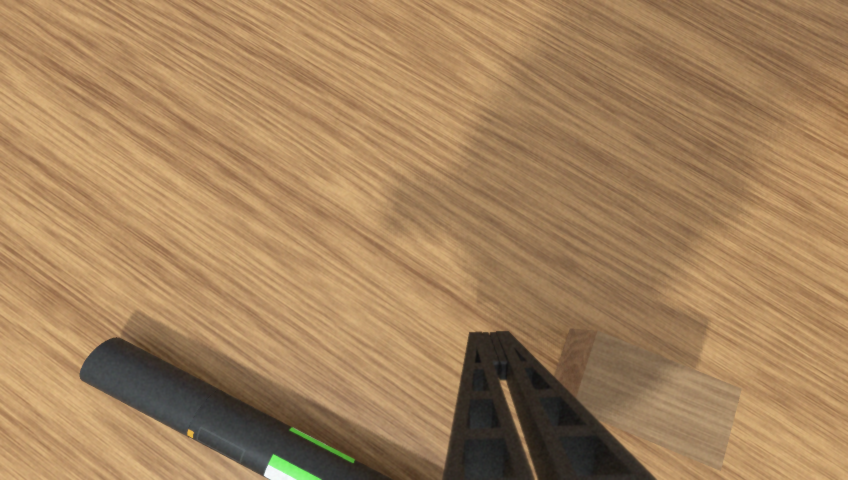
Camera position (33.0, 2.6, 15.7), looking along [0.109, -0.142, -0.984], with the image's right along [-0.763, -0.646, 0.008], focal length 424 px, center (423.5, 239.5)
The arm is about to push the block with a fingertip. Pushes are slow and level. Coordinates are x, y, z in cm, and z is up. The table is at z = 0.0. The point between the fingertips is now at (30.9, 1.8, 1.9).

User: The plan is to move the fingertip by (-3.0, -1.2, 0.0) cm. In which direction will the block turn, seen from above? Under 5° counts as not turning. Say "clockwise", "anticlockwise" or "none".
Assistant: none
